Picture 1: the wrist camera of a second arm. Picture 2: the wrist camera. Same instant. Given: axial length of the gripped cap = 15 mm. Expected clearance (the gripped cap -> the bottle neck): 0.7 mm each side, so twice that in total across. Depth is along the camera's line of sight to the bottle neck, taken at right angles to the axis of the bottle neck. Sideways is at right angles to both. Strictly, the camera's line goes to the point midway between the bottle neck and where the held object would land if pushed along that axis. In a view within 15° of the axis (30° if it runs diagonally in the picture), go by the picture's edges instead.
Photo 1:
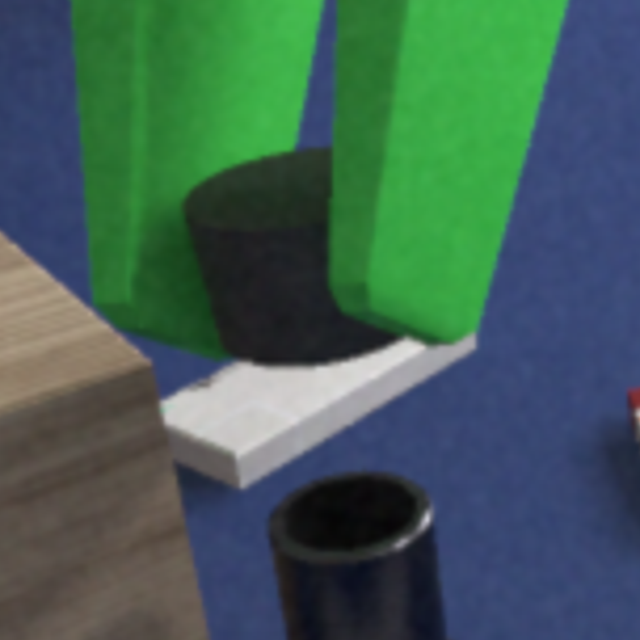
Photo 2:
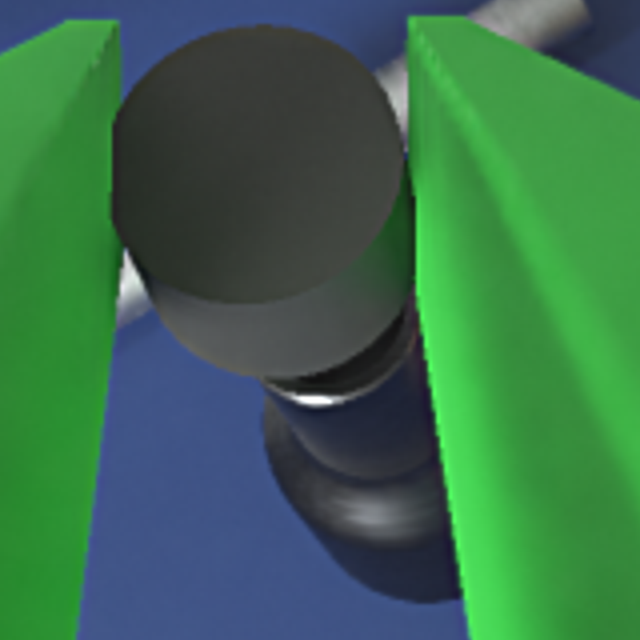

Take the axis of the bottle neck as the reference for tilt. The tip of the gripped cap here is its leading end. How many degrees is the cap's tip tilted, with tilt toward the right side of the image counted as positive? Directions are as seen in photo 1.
5°
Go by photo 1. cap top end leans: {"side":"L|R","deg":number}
{"side":"L","deg":5}
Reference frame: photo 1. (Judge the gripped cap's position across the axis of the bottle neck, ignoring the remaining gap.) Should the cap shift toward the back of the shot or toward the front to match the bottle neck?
Toward the front
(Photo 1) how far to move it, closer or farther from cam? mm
closer, 3.8 mm
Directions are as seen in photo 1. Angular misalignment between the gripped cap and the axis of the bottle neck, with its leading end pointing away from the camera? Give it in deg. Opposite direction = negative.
-4
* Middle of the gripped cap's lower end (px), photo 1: (331, 319)
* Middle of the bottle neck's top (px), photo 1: (350, 512)
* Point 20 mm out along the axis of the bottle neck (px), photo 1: (326, 351)
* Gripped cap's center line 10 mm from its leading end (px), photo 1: (309, 230)
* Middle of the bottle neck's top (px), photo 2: (326, 305)
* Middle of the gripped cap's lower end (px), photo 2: (280, 243)
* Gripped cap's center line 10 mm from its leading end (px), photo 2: (261, 188)
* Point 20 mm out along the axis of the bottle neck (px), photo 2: (267, 208)
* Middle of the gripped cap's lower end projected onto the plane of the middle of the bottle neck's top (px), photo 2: (343, 344)
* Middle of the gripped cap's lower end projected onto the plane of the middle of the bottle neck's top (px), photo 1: (355, 492)
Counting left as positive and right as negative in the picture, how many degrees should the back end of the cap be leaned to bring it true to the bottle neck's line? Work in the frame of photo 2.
5°
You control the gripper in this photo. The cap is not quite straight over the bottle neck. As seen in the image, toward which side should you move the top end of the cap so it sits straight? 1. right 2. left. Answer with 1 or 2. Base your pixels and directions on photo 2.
2
